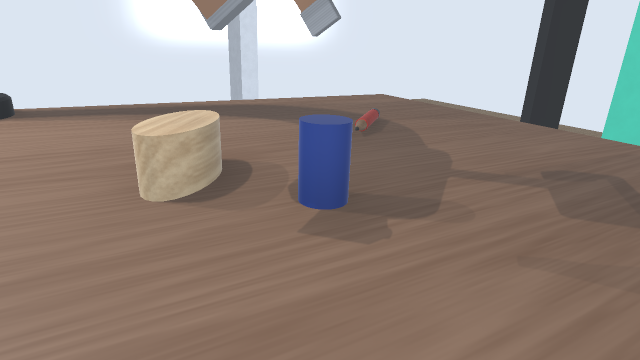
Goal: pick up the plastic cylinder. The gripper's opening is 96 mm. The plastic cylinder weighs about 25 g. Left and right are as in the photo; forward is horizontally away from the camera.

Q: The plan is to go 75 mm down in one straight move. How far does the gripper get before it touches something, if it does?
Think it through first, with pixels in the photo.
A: Path of the gripper's tip: (290, 22) to (289, 163)
Height above the table: 91 mm to 16 mm
Nothing is in the way.
Answer: All the way
